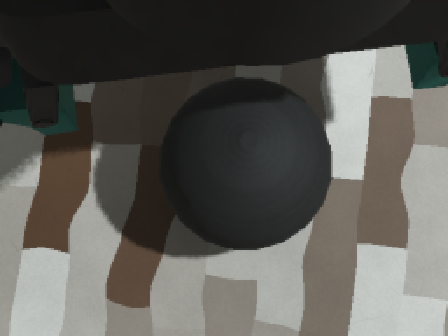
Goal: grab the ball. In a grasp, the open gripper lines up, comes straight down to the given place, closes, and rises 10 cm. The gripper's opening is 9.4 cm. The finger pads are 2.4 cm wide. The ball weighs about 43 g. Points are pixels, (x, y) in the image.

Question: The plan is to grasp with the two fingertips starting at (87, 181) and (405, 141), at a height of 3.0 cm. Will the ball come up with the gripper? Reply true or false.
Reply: true
